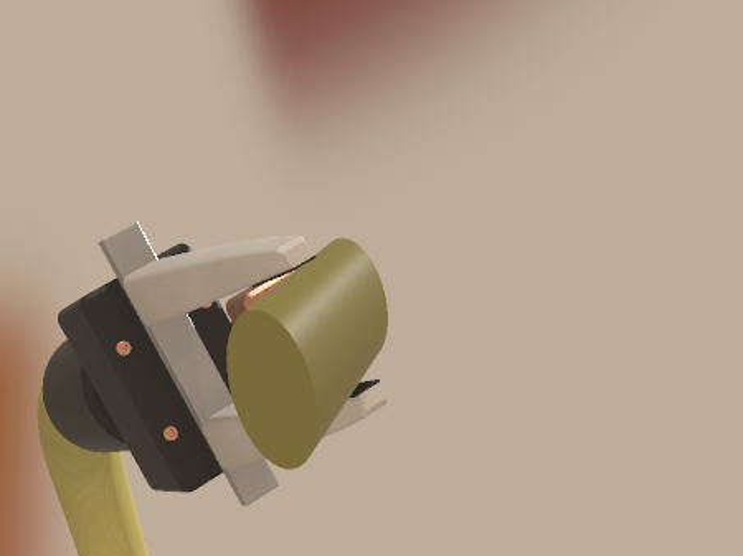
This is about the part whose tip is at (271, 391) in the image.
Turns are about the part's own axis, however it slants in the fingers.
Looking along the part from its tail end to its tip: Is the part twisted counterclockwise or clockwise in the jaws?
Counterclockwise
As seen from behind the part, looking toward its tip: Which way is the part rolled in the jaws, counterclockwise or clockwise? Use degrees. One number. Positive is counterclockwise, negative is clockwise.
13.4
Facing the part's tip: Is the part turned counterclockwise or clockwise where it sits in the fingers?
Clockwise
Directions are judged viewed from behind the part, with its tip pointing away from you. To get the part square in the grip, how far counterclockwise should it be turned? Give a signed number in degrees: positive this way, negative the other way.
-13.4
